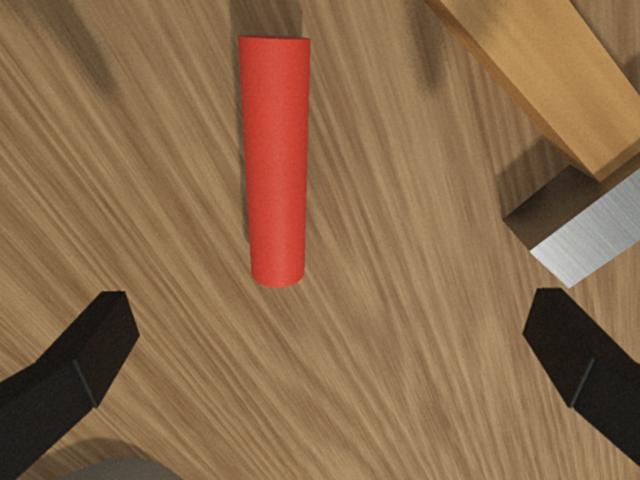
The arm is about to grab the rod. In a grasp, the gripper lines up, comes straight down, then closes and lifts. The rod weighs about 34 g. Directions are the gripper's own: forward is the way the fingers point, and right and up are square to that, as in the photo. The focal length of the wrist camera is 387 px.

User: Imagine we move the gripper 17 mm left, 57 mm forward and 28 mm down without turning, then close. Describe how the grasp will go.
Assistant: It's held firmly, and lifts cleanly.

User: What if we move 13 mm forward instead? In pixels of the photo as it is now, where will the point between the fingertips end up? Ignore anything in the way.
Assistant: [328, 284]

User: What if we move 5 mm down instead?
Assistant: [329, 326]
